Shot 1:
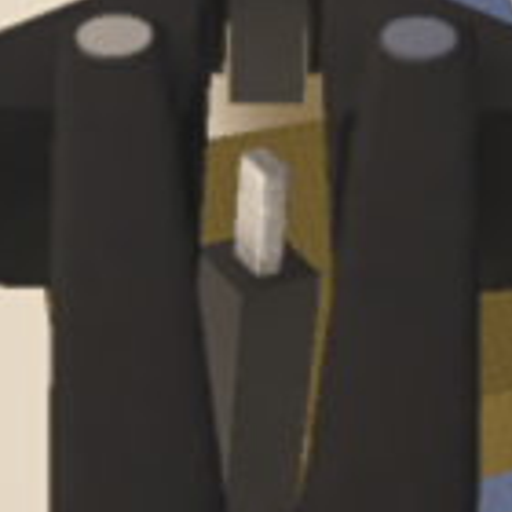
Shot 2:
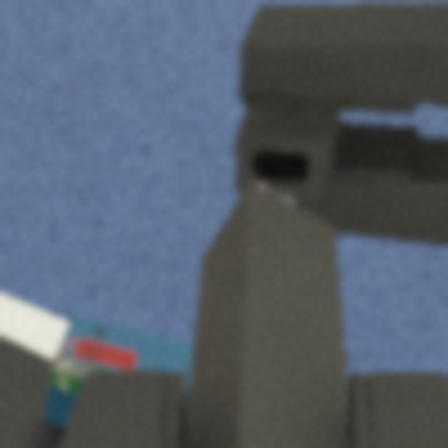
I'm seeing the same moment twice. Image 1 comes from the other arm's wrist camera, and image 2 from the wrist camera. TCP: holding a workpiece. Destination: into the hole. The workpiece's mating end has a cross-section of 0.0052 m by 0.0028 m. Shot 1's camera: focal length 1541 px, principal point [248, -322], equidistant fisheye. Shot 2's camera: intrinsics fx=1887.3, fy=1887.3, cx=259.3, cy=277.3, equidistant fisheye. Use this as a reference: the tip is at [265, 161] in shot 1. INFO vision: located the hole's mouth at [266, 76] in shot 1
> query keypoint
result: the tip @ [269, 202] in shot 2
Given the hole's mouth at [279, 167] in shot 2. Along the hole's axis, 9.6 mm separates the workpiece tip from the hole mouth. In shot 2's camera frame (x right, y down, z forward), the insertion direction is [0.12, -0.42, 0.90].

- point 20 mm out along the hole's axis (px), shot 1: [265, 247]
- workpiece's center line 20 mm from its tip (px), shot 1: [251, 332]
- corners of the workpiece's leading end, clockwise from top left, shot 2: [253, 178], [299, 204], [284, 227], [238, 201]
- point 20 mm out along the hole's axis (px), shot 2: [256, 246]
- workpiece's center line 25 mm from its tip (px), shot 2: [268, 299]
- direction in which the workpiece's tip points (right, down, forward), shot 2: [0.01, -0.37, 0.93]
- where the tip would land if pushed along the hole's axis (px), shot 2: [279, 167]
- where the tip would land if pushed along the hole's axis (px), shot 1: [265, 76]
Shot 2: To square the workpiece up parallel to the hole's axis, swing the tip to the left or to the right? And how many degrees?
5° right
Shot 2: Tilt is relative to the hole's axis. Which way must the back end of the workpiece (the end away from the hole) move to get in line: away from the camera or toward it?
Away from the camera
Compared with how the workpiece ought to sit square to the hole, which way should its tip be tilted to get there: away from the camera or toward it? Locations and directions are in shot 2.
Toward it
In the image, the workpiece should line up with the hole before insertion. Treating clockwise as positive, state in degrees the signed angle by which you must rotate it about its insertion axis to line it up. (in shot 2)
-30°
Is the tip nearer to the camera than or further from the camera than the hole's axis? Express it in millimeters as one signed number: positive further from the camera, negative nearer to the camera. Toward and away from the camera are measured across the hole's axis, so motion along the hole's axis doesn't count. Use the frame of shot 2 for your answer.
-0.1
